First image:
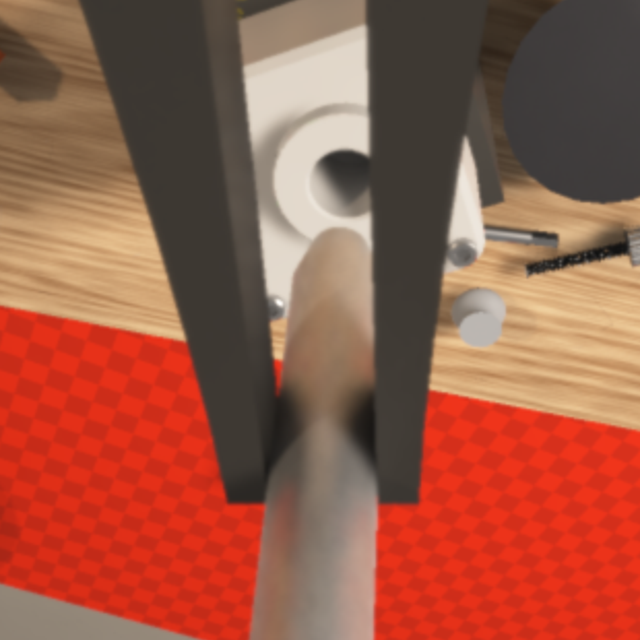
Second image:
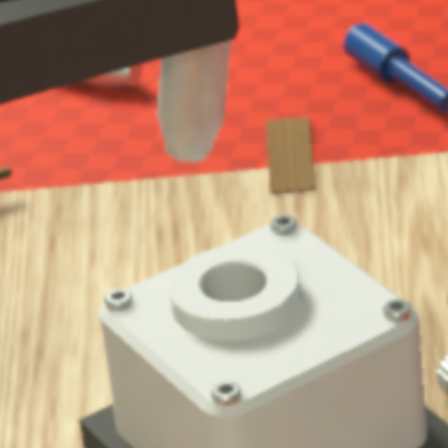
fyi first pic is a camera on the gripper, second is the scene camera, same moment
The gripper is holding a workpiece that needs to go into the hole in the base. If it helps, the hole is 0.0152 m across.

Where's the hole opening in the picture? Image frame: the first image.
(346, 186)
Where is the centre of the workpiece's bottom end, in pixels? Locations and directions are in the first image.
(340, 249)
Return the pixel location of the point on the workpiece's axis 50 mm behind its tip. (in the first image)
(322, 492)
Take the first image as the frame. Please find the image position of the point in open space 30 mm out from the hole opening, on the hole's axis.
(338, 263)
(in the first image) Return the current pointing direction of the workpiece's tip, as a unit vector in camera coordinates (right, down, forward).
[0.01, -0.78, 0.63]
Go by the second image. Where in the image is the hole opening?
(233, 281)
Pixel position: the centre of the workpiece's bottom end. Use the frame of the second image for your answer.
(187, 151)
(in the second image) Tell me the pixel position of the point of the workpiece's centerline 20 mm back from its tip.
(194, 71)
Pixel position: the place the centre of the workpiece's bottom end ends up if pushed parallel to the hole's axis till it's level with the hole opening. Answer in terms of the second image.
(204, 285)
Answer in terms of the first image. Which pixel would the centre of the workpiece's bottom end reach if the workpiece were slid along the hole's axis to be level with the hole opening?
(349, 154)
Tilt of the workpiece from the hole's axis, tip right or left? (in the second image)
left
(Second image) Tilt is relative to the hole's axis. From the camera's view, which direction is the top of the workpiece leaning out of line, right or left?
Right
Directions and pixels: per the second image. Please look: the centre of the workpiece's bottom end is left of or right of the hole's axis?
left
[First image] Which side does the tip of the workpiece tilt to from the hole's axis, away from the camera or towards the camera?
towards
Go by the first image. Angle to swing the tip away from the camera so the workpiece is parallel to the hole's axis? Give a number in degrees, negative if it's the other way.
10.1
